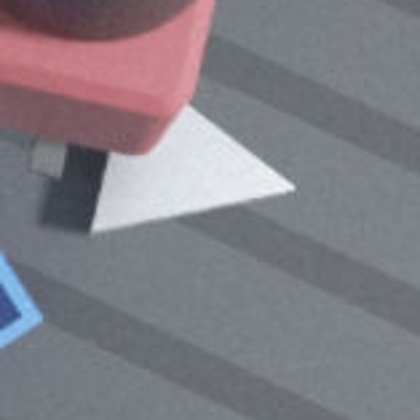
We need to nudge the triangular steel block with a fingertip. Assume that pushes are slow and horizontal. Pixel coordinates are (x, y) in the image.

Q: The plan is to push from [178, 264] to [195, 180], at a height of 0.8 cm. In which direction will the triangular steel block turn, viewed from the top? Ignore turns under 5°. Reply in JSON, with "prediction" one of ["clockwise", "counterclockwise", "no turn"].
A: {"prediction": "counterclockwise"}
